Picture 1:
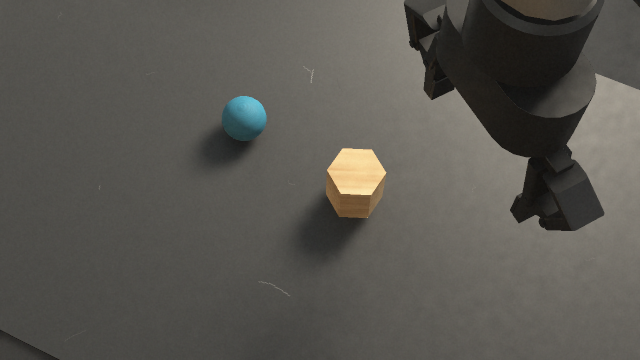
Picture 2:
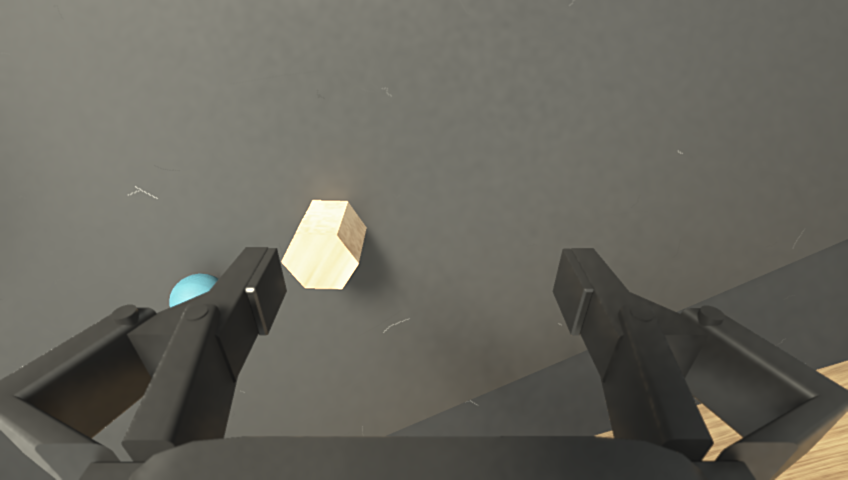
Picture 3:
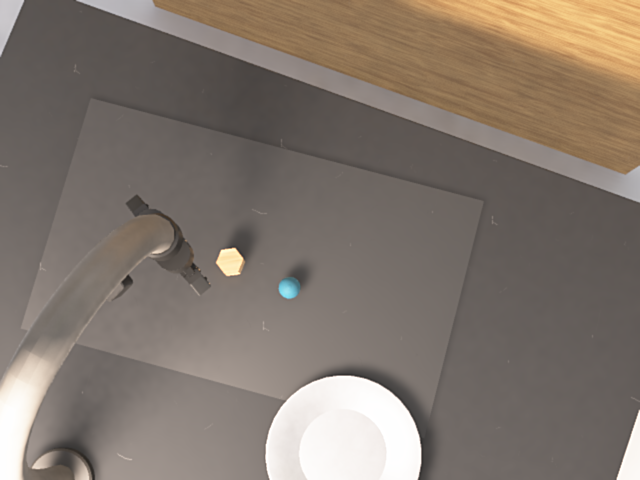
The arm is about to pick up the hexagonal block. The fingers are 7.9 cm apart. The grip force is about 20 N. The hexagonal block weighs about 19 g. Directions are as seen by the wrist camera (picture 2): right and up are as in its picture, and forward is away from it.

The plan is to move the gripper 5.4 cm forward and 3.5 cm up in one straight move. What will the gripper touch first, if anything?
Nothing
